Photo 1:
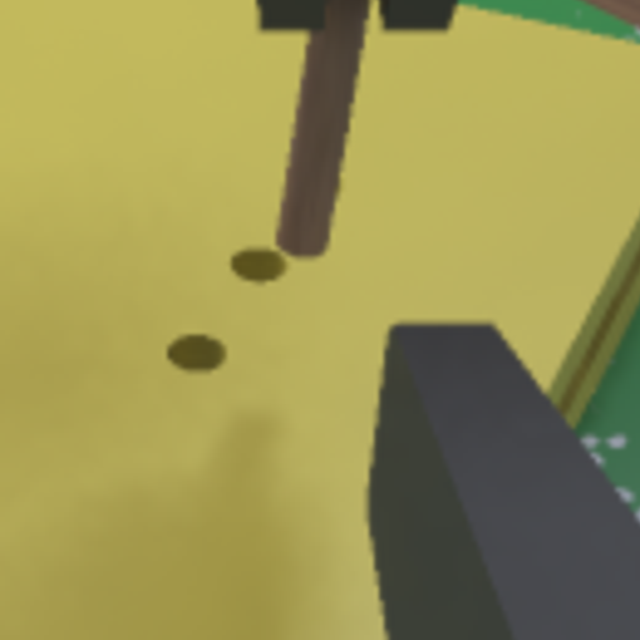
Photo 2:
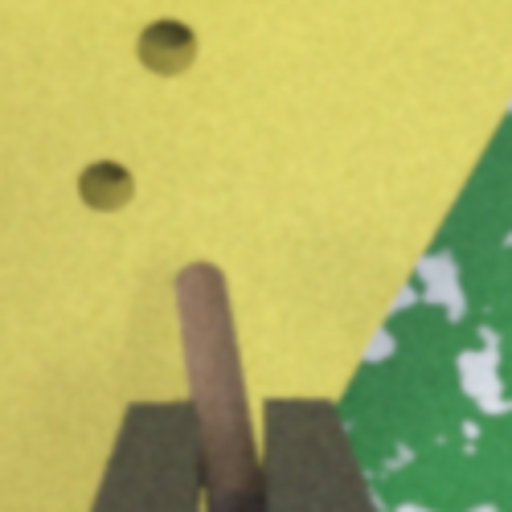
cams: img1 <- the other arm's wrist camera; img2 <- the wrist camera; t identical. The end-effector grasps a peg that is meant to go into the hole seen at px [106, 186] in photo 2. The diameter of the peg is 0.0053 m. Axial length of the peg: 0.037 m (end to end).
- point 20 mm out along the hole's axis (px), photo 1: (202,198)
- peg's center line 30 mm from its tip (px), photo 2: (229,464)

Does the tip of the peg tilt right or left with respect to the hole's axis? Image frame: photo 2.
left
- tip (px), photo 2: (200,283)
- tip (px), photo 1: (301,243)
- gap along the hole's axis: 16 mm
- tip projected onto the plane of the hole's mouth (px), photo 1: (293,368)

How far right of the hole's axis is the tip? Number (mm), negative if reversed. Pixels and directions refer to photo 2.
10

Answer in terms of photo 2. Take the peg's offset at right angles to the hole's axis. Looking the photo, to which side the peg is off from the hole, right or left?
Right

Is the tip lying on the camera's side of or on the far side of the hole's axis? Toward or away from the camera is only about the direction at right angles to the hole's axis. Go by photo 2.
far side

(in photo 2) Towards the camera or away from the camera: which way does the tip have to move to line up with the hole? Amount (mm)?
towards, 2 mm
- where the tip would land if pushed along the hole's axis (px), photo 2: (200,204)
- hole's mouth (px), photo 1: (196,353)

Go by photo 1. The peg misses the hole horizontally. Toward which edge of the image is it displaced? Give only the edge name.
right

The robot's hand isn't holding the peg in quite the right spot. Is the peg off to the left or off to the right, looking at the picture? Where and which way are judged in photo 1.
It's off to the right.
